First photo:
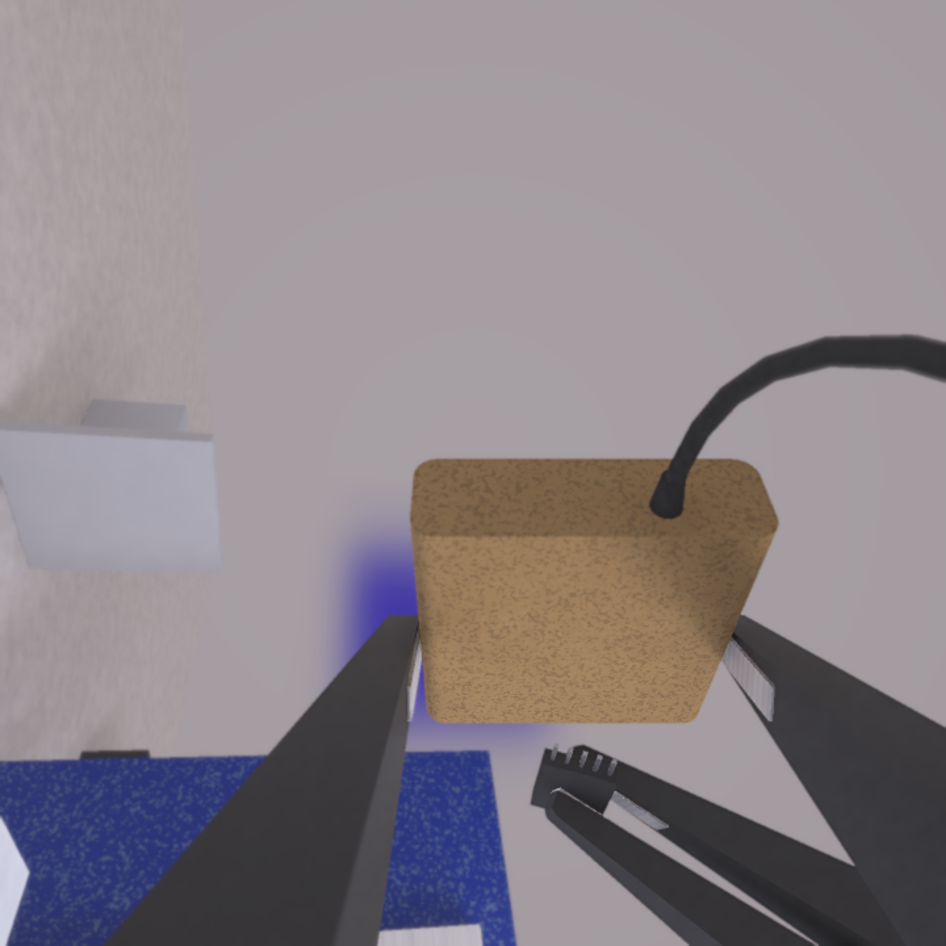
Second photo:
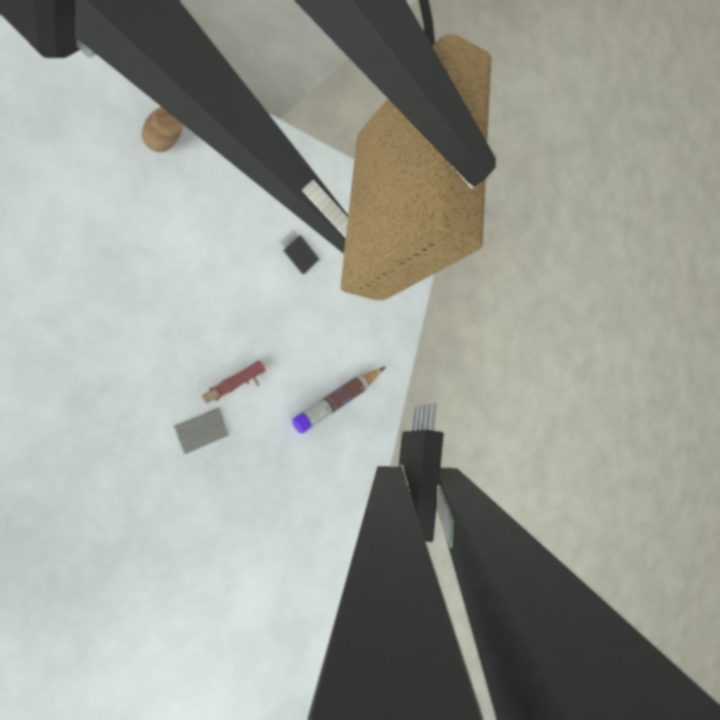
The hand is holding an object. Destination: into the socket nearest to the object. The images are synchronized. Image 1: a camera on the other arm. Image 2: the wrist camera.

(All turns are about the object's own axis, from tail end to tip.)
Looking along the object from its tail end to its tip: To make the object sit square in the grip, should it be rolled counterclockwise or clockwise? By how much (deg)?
11° counterclockwise
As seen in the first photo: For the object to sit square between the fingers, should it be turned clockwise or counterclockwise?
Clockwise
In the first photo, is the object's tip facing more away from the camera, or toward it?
Toward
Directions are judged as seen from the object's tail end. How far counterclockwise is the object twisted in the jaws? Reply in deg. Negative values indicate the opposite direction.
-11
